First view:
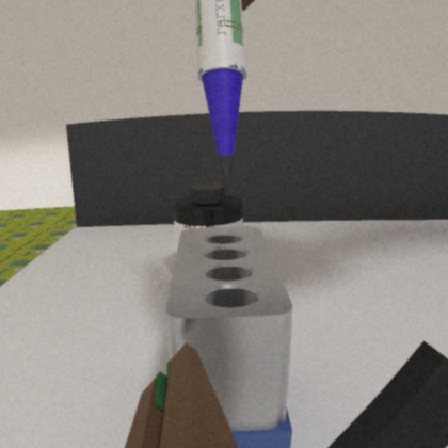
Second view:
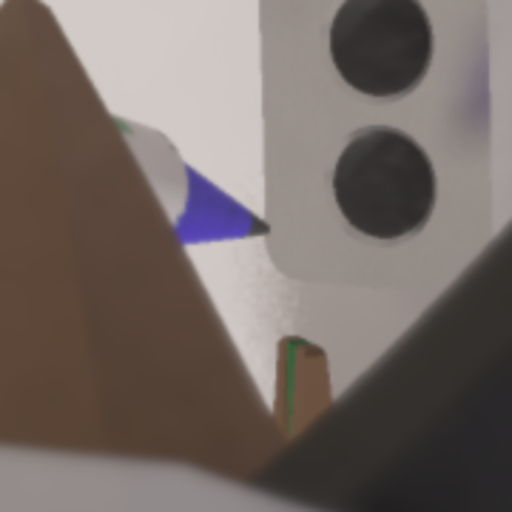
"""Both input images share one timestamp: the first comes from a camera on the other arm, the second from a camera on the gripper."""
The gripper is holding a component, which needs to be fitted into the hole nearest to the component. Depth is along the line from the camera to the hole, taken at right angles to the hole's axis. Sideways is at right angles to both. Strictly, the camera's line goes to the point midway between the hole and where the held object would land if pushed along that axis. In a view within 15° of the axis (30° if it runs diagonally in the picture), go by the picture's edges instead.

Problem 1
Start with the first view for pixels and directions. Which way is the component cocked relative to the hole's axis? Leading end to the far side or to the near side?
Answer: near side

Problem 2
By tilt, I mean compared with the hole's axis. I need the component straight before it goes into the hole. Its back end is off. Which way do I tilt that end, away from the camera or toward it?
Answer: Toward the camera.

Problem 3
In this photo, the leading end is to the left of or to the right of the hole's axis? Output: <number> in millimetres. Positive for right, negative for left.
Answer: -0.6
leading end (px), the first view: [226, 184]
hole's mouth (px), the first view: [231, 295]
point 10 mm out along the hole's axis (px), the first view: [230, 269]
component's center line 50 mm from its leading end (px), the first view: [220, 49]
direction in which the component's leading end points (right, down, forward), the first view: [0.01, 1.00, -0.01]
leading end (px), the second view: [265, 229]
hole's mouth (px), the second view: [379, 186]
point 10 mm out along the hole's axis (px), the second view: [354, 197]
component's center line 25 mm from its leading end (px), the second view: [181, 207]
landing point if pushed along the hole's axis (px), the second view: [376, 181]
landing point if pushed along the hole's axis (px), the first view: [229, 294]
